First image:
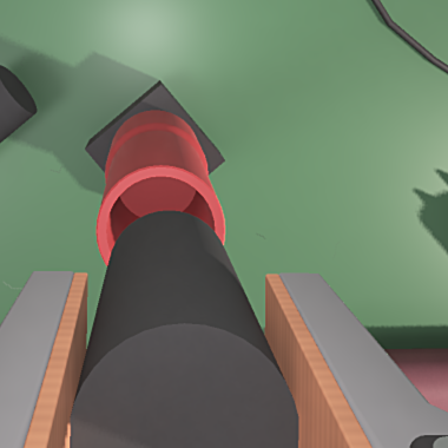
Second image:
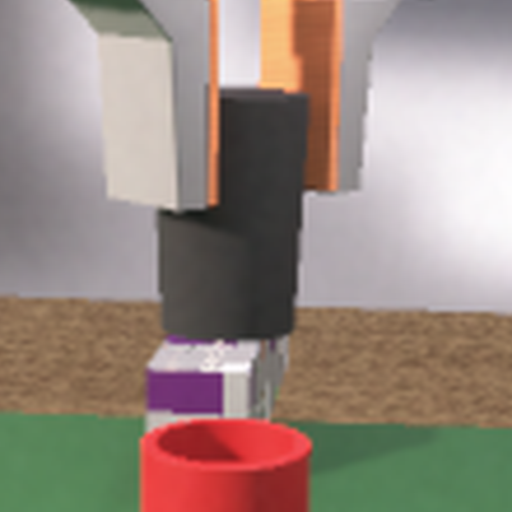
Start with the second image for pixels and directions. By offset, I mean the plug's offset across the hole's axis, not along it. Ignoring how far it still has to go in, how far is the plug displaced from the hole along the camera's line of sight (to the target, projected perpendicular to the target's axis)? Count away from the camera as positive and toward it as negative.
-1 mm
